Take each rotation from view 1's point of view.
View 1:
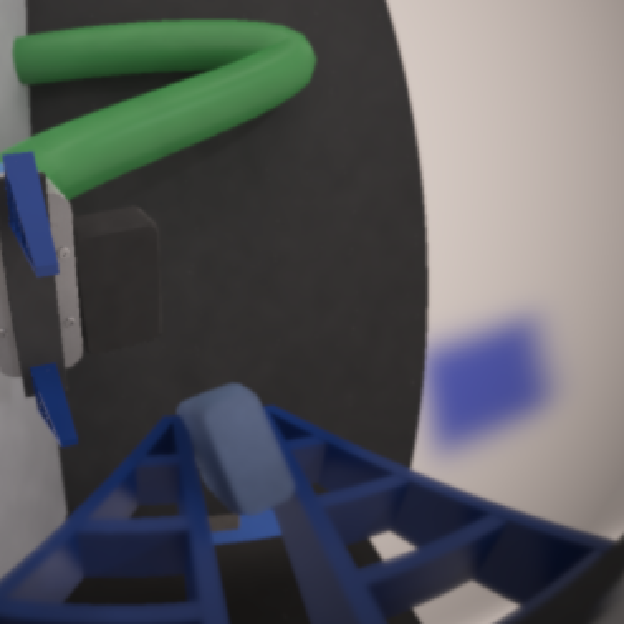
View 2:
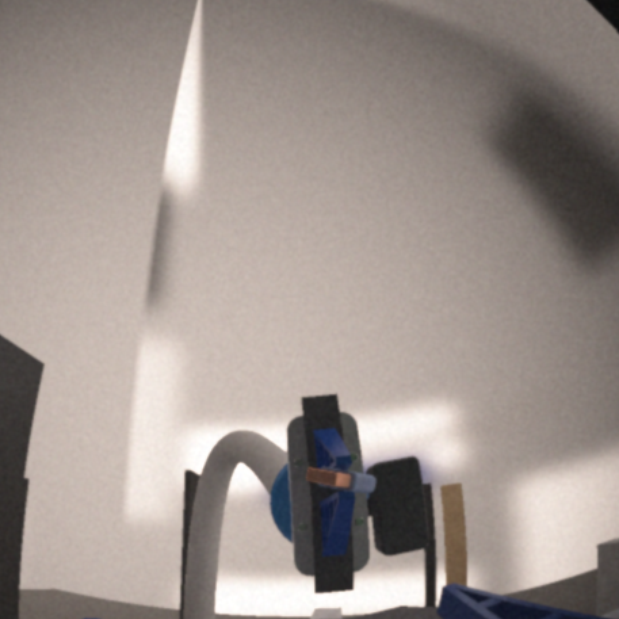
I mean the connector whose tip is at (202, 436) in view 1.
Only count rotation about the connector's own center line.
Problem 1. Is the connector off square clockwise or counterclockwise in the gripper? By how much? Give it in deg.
18.4° counterclockwise
